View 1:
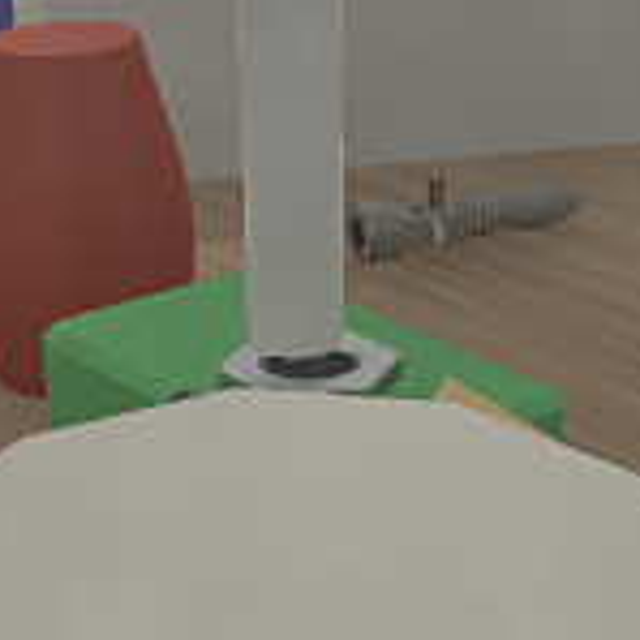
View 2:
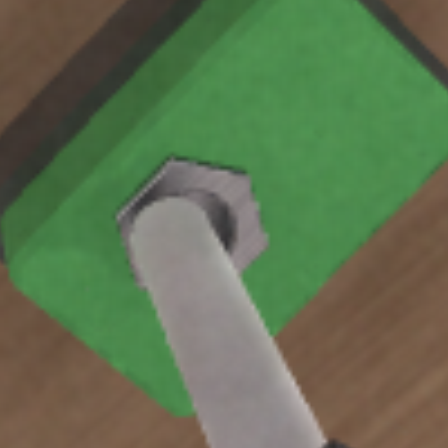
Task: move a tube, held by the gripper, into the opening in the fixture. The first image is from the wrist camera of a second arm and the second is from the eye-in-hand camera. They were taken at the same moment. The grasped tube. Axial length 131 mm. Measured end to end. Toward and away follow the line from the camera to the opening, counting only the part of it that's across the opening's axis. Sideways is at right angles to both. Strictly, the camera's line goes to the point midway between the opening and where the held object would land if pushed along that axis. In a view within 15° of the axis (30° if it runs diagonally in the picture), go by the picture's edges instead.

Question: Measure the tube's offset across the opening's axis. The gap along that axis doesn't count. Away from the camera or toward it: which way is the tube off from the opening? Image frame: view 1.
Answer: toward
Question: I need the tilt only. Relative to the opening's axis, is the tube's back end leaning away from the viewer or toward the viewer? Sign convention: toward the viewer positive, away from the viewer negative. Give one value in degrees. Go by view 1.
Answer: 0
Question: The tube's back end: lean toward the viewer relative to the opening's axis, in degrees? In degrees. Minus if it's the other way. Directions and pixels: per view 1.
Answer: 0
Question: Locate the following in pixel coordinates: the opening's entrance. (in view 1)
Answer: (310, 359)
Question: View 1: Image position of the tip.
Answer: (296, 339)
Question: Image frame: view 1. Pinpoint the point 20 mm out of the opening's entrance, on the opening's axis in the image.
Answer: (307, 221)
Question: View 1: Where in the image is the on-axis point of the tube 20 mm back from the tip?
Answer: (293, 198)
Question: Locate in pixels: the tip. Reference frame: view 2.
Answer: (171, 236)
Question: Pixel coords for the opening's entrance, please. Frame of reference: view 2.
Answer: (193, 233)
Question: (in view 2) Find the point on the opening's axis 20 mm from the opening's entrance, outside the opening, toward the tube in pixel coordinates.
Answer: (214, 274)
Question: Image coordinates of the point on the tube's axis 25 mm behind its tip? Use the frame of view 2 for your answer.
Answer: (196, 291)
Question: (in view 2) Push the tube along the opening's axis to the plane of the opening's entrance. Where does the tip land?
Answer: (166, 227)
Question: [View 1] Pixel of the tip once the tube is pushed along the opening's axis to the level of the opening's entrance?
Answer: (297, 370)
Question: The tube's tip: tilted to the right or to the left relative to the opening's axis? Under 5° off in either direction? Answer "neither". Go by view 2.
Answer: neither
